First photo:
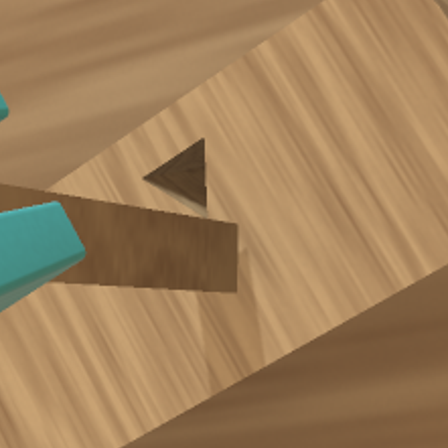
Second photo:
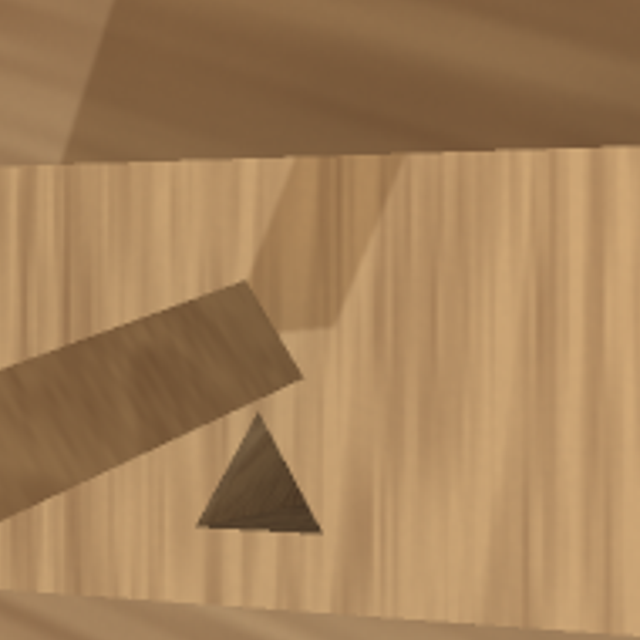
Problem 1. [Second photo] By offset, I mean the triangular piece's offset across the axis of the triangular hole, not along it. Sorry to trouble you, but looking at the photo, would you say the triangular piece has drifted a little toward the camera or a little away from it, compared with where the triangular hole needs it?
toward
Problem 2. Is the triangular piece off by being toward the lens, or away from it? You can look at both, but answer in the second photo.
Toward the lens, 1.8 mm.
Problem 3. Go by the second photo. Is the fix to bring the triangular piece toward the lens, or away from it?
Away from the lens, 1.8 mm.
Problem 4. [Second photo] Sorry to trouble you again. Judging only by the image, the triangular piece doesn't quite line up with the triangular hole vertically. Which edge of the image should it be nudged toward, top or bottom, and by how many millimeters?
Bottom, 10.8 mm
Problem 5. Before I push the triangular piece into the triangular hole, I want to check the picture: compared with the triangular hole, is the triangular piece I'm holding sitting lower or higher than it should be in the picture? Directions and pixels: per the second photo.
higher
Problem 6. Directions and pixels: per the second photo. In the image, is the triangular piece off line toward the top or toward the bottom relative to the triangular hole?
Toward the top
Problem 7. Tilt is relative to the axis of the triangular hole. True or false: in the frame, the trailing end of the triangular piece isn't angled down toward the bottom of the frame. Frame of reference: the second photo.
False
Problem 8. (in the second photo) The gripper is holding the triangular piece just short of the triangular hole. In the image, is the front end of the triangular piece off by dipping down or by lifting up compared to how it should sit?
up
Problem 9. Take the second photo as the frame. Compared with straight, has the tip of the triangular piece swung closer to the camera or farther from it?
closer
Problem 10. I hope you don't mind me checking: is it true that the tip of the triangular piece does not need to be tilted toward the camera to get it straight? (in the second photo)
Yes
